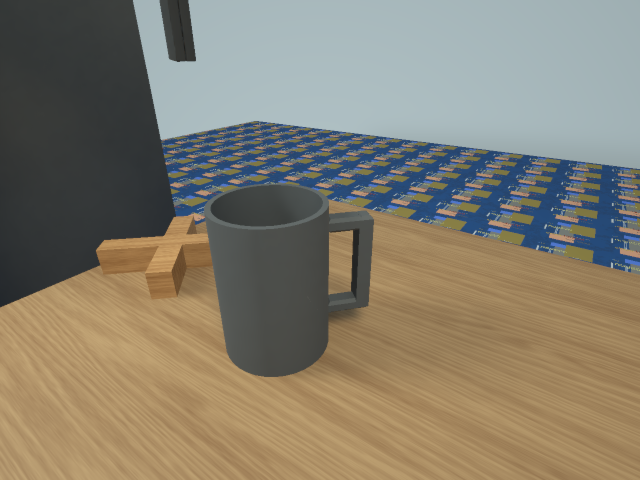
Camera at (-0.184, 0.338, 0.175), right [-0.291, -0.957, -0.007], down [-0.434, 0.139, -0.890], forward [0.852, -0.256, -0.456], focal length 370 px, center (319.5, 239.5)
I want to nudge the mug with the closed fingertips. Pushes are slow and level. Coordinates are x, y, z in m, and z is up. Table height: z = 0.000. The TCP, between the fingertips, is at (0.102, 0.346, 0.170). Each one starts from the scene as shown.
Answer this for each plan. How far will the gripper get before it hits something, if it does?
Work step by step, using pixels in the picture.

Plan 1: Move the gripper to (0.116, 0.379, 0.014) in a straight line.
Path of the gripper's tip: (182, 60) to (174, 262)
Height above the table: 0.170 m to 0.014 m
After 0.150 m, a finger hits the cross-shaped block at (171, 258).
Answer: About 0.150 m

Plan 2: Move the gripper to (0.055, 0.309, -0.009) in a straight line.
Path of the gripper's tip: (182, 60) to (269, 309)
Height above the table: 0.170 m to -0.009 m
After 0.154 m, a finger hits the mug at (252, 184).
Answer: About 0.154 m

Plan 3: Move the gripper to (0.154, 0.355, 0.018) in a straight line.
Path of the gripper's tip: (182, 60) to (202, 235)
Height above the table: 0.170 m to 0.018 m
After 0.155 m, a finger hits the cross-shaped block at (199, 235).
Answer: About 0.155 m
